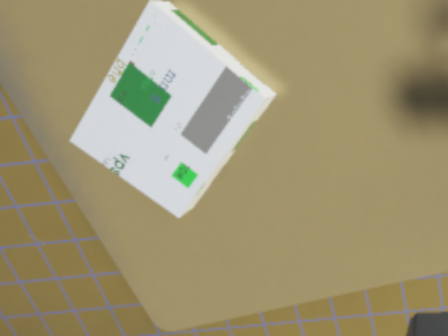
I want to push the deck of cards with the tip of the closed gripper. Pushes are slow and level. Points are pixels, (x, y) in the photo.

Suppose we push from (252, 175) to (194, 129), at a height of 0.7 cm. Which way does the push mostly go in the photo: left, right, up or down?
left

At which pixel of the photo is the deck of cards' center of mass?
(174, 117)

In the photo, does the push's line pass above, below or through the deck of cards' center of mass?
Through it

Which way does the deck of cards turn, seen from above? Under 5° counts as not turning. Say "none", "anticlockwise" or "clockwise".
none
